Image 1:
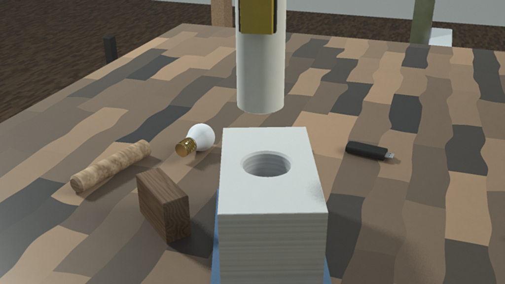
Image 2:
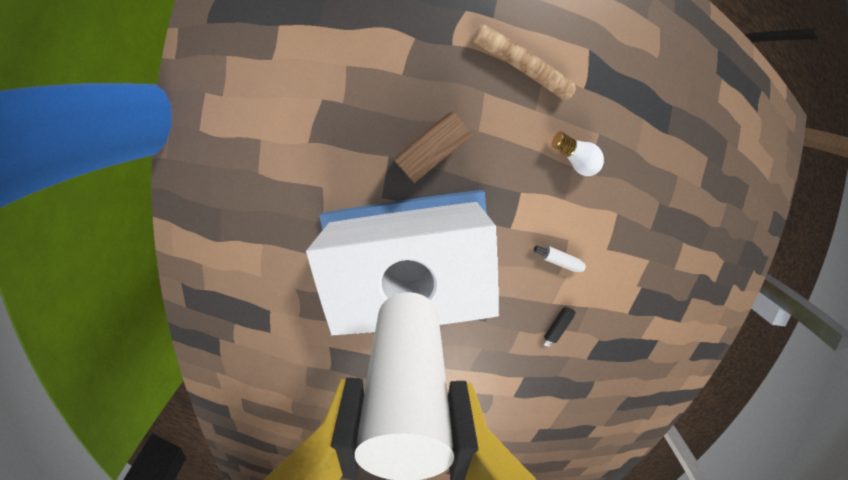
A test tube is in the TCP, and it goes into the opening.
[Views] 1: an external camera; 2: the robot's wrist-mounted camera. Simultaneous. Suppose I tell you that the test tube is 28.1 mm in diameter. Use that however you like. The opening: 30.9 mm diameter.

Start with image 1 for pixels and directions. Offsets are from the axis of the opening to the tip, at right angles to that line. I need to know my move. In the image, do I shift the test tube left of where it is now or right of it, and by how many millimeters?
Right of it, 4 mm
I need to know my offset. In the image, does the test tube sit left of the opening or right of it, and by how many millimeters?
Left of it, 4 mm
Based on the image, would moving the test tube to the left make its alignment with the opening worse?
Yes
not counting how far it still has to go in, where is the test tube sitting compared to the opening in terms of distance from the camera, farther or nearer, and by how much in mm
farther, 1 mm
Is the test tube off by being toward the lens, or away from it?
Away from the lens, 1 mm.
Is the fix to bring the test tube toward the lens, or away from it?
Toward the lens, 1 mm.
